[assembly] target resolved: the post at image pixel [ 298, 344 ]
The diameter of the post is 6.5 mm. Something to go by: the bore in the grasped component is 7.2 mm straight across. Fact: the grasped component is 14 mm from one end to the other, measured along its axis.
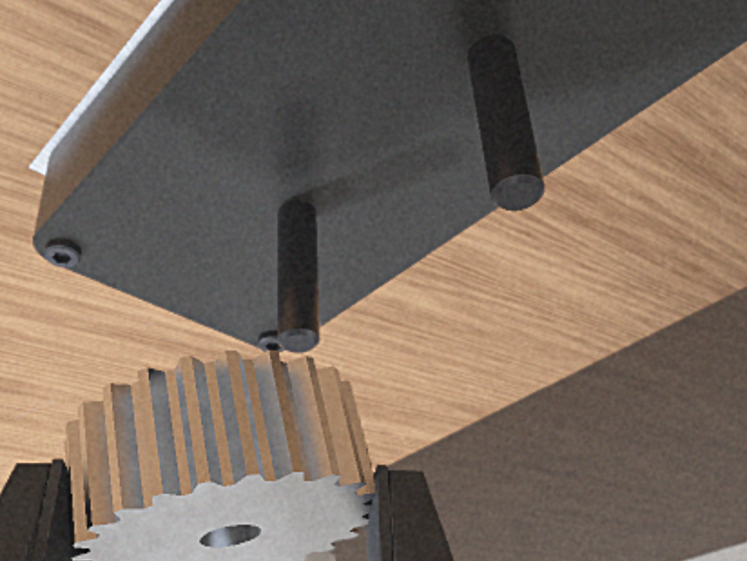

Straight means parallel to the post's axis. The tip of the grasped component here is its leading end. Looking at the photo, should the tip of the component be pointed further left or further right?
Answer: It should be pointed further right.

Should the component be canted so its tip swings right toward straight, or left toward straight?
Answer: Right

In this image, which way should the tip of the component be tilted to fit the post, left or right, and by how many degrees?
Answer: Right, 10 degrees

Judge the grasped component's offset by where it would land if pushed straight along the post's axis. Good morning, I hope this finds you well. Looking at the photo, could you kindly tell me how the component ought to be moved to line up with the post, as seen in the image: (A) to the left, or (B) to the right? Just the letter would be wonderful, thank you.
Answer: B

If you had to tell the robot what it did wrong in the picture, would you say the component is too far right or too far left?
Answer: I'd say it's too far left.

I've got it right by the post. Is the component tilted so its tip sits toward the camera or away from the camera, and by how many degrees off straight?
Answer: Tip toward the camera, 2°

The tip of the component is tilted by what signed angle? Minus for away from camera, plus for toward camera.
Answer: +2°

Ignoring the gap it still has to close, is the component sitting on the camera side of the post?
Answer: Yes
